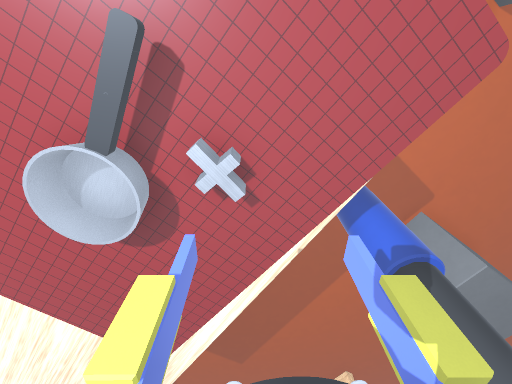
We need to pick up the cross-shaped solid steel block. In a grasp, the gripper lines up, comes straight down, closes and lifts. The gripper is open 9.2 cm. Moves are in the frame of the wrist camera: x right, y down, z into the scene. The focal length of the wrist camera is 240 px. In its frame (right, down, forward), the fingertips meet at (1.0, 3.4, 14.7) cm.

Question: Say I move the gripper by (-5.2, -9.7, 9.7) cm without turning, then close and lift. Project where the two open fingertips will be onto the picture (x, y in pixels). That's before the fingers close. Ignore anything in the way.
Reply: (168, 129) and (259, 130)

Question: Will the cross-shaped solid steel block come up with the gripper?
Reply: No.
